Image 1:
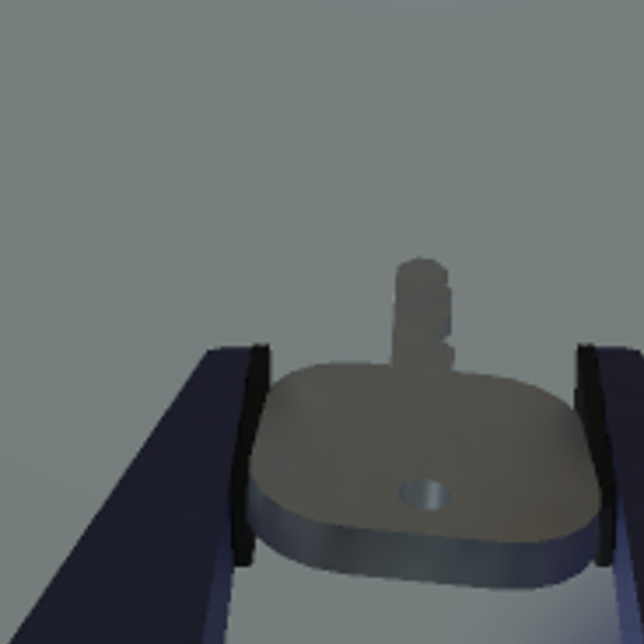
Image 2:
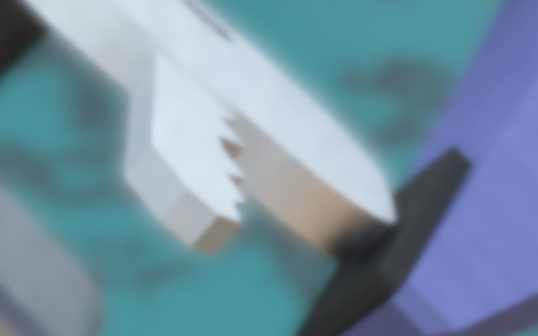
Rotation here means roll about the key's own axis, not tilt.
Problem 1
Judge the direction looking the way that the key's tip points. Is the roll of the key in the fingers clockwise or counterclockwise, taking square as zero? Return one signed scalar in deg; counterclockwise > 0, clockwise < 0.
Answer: -5
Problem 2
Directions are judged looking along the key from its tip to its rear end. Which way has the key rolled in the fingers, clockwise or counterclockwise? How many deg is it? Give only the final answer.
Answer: 5 deg counterclockwise
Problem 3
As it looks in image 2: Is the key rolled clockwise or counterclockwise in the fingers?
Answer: Counterclockwise
